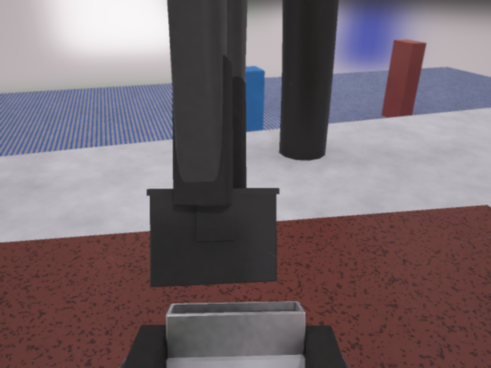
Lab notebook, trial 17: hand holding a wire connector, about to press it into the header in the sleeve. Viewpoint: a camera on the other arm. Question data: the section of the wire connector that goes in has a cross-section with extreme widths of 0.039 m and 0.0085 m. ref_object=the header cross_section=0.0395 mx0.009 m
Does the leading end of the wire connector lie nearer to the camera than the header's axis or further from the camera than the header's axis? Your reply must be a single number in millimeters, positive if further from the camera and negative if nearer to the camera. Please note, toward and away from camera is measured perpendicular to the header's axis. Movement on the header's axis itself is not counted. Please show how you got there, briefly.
Leading end at [214, 281], header at [235, 307]
Gap along the axis ≈ 8.0 mm
Pushed straight in, it lands at [214, 306]
Its miss has a component of 1.7 px further from the camera
Scale that way ≈ 1.0 px/mm
Offset = 1.7 / 1.0 = 1.7 mm
=> 1.7
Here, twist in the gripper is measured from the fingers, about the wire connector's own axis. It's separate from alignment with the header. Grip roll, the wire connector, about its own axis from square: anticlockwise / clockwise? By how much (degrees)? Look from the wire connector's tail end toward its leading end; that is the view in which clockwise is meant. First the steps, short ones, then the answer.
Across its leading end, its midline runs from [151, 284] to [274, 278]
Square in the fingers, that would run from [156, 278] to [275, 283]
So it's rolled about 19° anticlockwise
=> Anticlockwise, 19°
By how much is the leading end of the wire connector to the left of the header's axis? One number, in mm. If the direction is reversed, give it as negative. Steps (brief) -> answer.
Leading end at [214, 281], header at [235, 307]
Gap along the axis ≈ 8.0 mm
Pushed straight in, it lands at [214, 306]
Its miss has a component of 21.2 px to the left
Scale that way ≈ 3.18 px/mm
Offset = 21.2 / 3.18 = 6.7 mm
=> 6.7
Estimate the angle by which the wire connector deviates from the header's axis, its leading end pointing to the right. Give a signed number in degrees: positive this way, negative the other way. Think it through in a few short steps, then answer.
Leading end at [214, 281]
20 mm back along its center line: [213, 217]
If it were straight, that would be at [213, 217]
The difference has a component of 0.0 px to the left
At about 3.17 px/mm, that's 0.0 / 3.17 = 0.0 mm
Its tail end leans asin(0.0 / 20) = 0° that way
=> 0
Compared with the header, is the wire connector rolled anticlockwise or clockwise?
Anticlockwise
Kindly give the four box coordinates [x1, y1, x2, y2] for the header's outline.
[170, 302, 300, 313]
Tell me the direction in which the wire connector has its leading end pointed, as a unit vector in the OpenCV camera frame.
[0.01, 1.00, 0.01]
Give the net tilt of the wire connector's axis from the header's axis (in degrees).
0°
